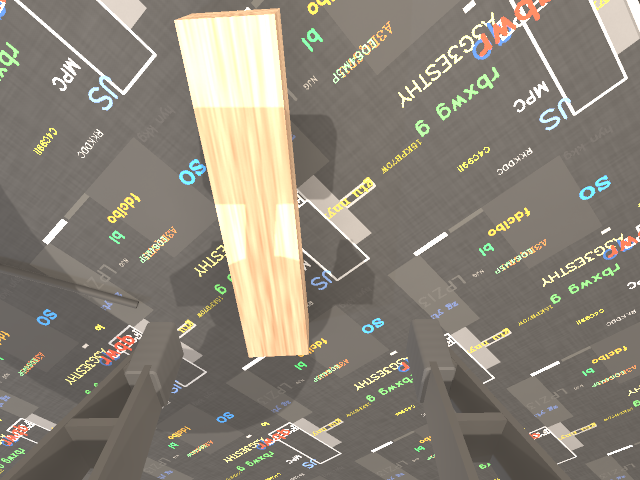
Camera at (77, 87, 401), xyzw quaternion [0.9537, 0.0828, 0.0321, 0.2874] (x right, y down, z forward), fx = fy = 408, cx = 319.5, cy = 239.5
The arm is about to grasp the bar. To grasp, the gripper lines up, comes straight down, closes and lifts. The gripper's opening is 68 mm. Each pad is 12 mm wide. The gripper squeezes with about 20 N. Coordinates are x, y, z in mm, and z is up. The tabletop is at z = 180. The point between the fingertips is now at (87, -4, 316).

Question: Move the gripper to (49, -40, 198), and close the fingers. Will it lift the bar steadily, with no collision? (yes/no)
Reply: no
